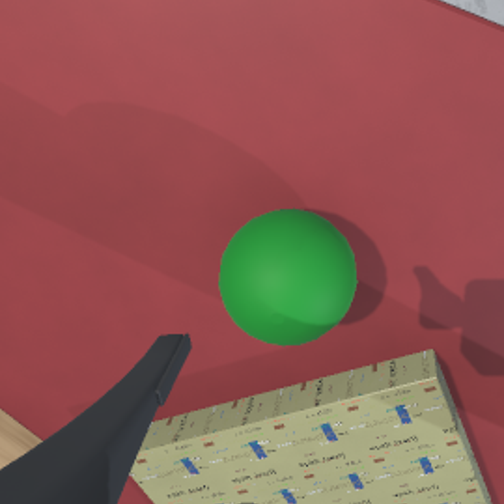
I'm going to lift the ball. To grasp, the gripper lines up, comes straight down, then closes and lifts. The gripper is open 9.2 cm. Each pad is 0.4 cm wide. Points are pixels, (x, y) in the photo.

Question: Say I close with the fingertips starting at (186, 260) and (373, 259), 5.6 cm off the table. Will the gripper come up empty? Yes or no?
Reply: Yes
